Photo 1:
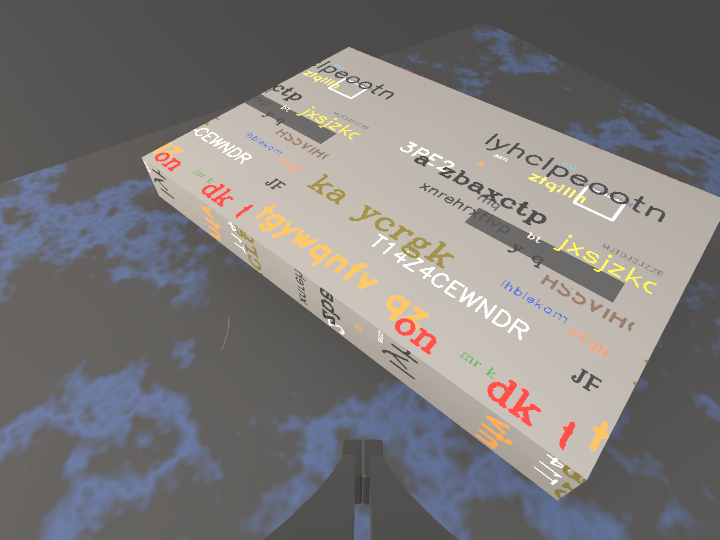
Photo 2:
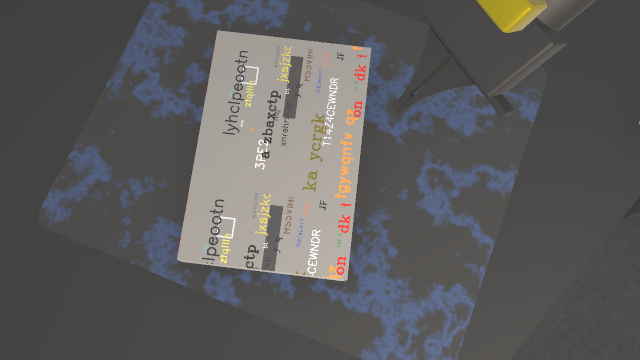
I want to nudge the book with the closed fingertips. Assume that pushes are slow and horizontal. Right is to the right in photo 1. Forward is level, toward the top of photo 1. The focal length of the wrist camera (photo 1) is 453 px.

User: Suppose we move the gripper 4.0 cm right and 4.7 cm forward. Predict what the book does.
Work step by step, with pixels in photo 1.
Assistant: The push goes from (362, 452) to (474, 316).
In photo 1, it goes mostly up.
The center of mass is at (418, 198).
The push's line passes right of the center of mass.
Pushing up, right of the center of mass, turns it counterclockwise.
Answer: It slides, and turns counterclockwise by about 15° (seen from above).
